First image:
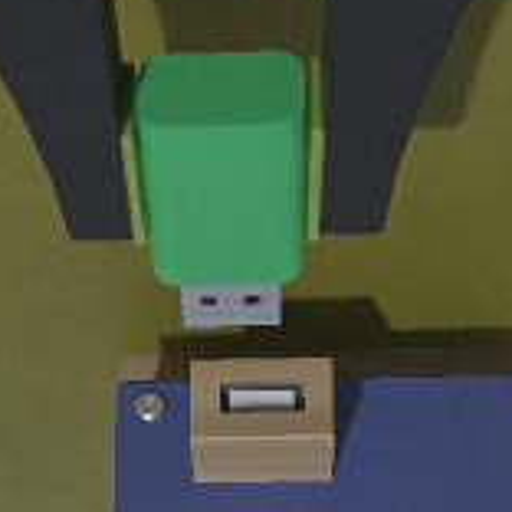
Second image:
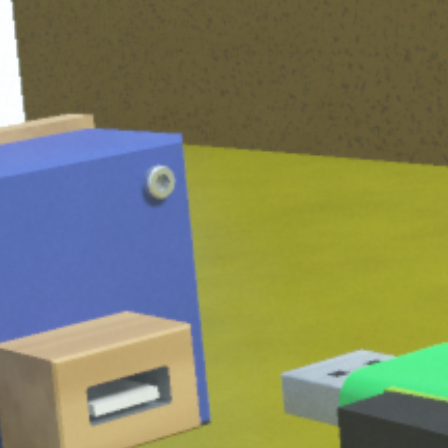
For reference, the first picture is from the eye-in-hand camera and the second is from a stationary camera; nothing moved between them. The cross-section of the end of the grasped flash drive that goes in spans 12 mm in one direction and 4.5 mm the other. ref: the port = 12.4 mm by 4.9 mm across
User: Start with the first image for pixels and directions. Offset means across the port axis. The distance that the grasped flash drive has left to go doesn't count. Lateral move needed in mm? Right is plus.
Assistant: 4 mm

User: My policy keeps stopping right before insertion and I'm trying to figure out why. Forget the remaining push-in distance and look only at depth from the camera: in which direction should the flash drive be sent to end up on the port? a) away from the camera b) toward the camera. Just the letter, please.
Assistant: a

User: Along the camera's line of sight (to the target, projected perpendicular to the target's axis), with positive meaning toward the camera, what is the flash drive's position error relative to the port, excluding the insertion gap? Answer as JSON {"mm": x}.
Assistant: {"mm": 6}
